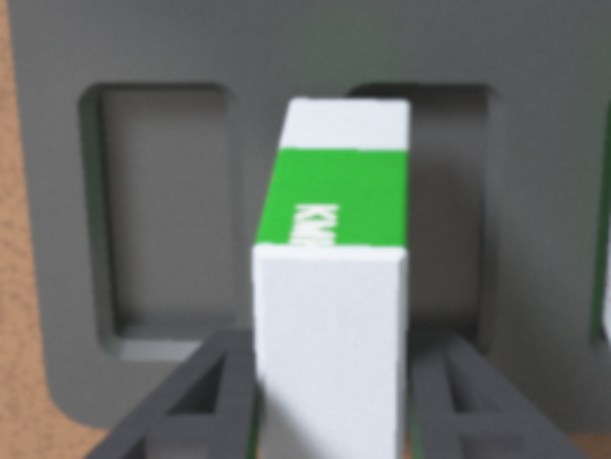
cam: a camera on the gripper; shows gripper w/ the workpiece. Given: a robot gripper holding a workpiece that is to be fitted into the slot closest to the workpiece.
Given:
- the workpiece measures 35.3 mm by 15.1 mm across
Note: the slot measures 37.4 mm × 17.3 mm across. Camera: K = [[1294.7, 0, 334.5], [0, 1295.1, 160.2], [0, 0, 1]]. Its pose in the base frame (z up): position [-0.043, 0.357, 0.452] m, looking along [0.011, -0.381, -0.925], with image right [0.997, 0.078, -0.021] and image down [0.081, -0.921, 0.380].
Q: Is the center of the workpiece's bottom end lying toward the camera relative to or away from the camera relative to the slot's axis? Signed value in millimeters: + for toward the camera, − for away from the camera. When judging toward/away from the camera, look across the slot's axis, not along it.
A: +2.0

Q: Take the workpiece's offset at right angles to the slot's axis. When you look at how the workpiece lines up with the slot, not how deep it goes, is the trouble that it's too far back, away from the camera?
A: No
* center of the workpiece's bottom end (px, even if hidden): (350, 222)
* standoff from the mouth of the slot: 1.7 mm
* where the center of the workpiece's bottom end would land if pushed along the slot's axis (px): (350, 217)
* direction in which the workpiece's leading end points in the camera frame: [0.06, -0.40, 0.91]

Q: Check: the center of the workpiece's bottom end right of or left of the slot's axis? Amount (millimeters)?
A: left, 9.3 mm

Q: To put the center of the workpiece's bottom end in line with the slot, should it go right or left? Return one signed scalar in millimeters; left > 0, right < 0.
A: -9.3

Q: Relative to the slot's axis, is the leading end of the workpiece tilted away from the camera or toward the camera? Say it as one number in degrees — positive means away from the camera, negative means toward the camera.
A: -1.2

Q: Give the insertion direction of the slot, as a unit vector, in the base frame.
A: [0.00, 0.00, -1.00]
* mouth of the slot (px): (420, 228)

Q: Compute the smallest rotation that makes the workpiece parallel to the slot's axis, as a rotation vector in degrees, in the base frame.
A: [-1, 2, 0]

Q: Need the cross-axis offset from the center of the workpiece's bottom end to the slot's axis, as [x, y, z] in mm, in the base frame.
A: [9.5, -0.9, 0.0]

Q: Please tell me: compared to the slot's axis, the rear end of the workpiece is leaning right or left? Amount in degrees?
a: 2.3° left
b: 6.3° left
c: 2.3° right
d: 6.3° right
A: a

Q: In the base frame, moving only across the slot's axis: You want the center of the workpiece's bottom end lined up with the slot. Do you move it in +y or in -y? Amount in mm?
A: -y, 0.9 mm
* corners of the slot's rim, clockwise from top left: (356, 96), (491, 97), (479, 350), (355, 349)

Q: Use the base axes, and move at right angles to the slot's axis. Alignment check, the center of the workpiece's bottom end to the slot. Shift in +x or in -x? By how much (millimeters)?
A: +x, 9.5 mm
